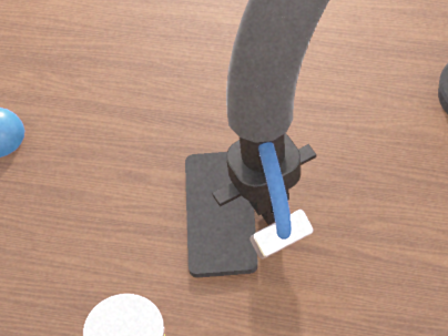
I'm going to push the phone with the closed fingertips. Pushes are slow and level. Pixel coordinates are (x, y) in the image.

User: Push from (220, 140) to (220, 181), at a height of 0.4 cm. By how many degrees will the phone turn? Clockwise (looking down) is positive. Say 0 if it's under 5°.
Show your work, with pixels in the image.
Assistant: In the image, it goes mostly down.
The center of mass is at (220, 212).
The push's line passes through the center of mass.
Pushing down, through the center of mass, slides it with almost no turn.
Answer: 0
